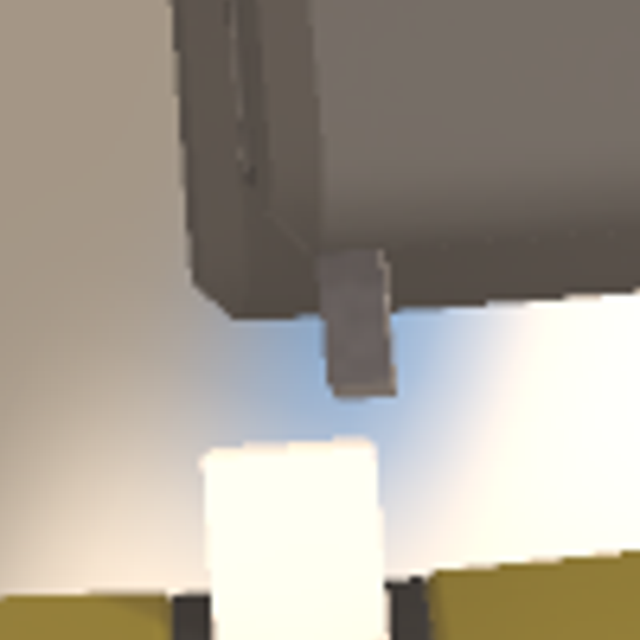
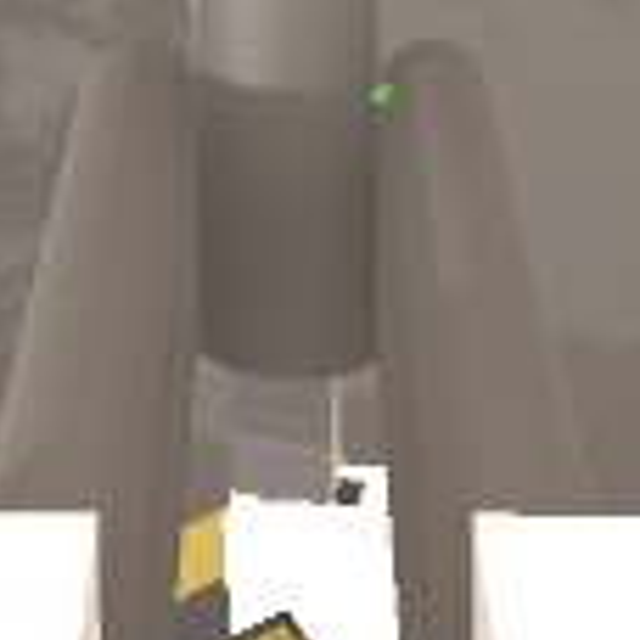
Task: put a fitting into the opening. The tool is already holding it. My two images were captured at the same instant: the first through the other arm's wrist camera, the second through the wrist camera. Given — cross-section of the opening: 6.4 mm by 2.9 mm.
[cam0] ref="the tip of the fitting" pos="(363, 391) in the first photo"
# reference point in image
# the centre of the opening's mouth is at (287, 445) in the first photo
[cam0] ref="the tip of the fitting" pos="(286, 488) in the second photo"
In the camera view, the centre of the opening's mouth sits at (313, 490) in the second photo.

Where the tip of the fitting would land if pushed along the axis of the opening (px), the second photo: (289, 518)
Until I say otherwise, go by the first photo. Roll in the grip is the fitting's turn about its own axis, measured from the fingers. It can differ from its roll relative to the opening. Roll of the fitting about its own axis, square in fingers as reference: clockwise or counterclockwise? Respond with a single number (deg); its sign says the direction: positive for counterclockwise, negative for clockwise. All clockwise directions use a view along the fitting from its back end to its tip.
-15
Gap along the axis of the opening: 2.0 mm
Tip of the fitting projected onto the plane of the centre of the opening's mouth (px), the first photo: (367, 438)
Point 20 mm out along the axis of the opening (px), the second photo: (287, 192)
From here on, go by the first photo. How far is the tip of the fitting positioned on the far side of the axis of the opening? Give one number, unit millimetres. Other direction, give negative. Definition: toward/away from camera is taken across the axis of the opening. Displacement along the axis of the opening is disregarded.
-0.9
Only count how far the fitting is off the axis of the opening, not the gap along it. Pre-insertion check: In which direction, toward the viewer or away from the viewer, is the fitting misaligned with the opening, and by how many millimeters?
Toward the viewer, 0.9 mm
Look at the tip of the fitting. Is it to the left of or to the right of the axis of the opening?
Right
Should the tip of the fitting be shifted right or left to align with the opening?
Left
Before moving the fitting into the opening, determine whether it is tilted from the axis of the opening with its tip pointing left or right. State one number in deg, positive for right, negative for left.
1
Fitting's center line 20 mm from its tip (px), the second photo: (286, 183)
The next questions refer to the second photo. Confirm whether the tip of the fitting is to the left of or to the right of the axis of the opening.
Left
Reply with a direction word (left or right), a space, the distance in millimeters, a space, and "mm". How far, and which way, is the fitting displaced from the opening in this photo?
left 1.6 mm
